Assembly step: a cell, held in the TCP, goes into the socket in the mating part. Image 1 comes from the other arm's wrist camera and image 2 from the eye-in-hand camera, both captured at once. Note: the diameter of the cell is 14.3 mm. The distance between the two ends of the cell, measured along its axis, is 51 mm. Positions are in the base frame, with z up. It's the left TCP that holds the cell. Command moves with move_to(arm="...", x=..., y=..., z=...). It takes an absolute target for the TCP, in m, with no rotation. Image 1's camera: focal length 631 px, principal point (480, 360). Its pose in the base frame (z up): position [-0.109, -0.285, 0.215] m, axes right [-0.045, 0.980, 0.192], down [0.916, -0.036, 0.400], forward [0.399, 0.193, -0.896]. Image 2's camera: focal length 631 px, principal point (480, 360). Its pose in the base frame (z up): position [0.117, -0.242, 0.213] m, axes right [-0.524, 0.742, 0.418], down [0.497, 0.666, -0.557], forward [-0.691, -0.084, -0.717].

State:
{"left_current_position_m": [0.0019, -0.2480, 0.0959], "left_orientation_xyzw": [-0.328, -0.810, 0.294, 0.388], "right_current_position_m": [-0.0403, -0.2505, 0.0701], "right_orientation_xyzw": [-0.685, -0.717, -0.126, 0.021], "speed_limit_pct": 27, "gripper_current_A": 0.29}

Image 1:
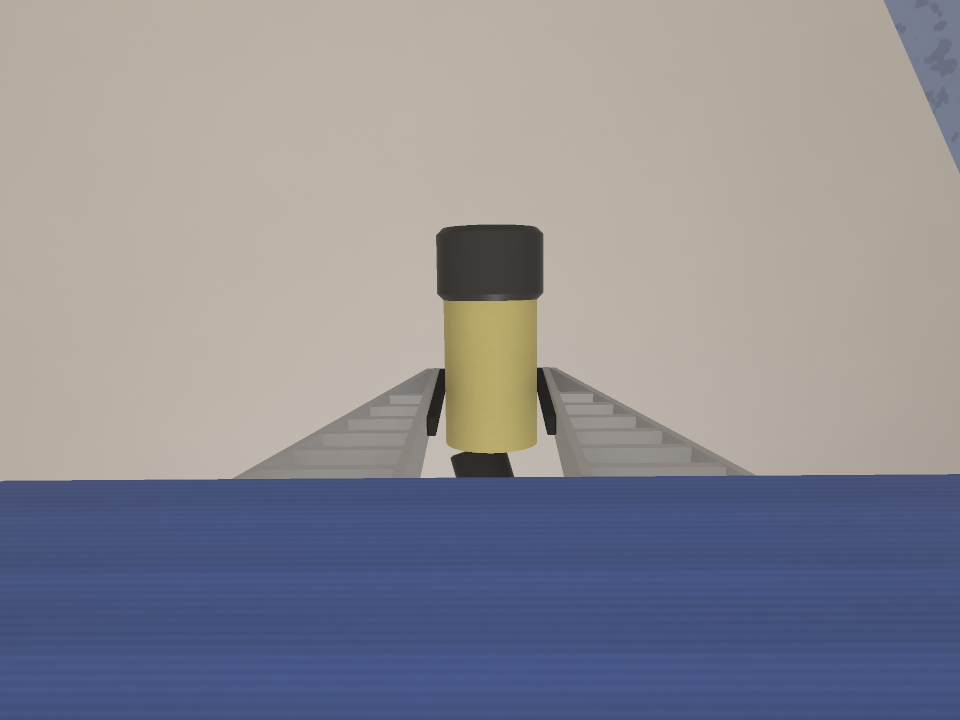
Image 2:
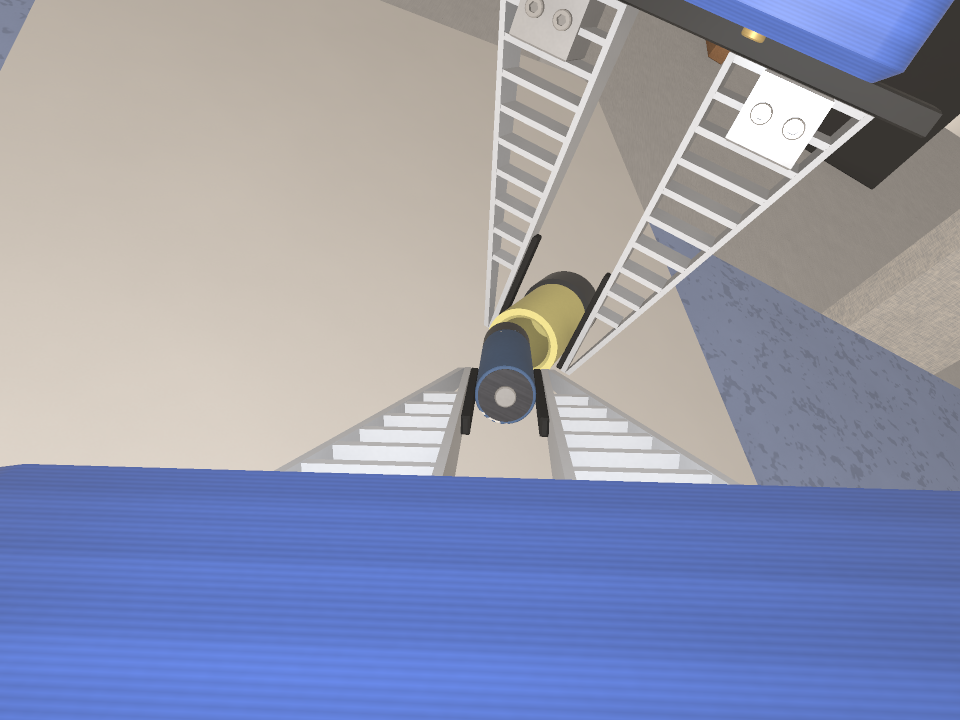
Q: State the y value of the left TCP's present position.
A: -0.2480
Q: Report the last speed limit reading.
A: 27%
